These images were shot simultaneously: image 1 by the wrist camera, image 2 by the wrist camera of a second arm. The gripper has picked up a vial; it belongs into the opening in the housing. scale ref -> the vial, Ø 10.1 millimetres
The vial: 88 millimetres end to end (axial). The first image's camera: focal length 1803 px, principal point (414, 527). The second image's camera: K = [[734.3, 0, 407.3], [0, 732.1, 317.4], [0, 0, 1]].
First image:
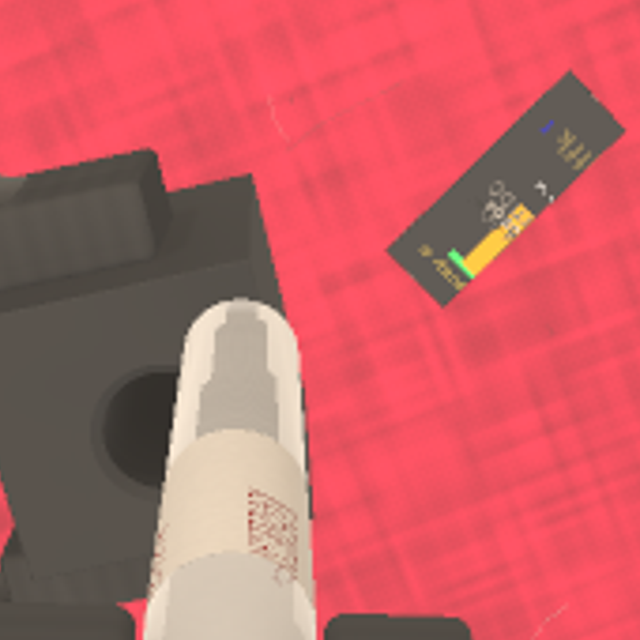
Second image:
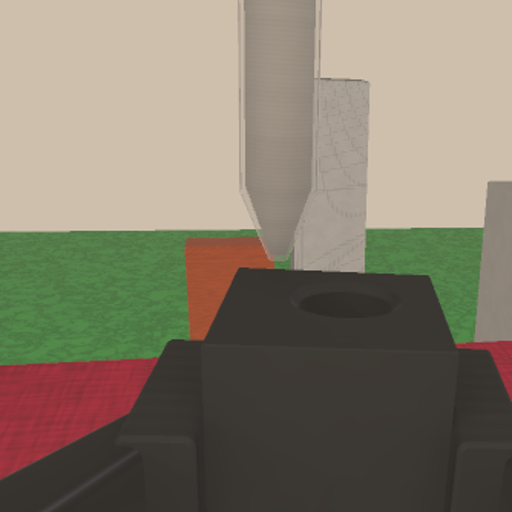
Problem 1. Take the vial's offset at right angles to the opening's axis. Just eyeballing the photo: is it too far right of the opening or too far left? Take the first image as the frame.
It's too far right.
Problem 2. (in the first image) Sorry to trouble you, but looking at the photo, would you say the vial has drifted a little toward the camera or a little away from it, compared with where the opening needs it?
toward
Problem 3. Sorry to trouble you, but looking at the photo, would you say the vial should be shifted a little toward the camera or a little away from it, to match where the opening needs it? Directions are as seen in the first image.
away
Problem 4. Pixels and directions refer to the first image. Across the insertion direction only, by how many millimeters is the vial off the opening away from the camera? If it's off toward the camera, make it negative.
-12.1 mm
